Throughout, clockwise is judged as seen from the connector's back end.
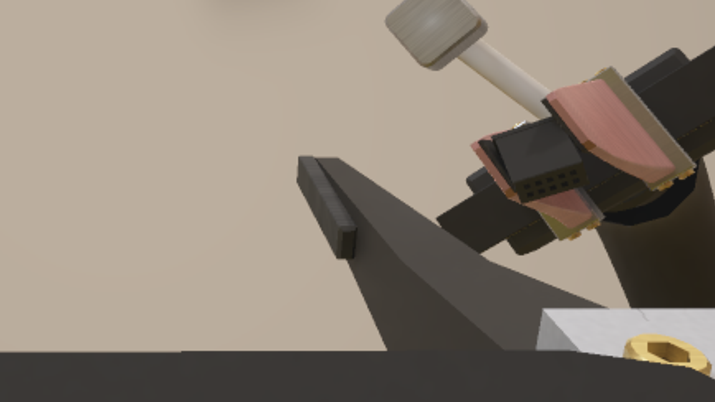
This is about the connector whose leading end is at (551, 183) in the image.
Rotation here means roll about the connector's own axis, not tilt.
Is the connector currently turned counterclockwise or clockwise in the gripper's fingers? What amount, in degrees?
18° counterclockwise
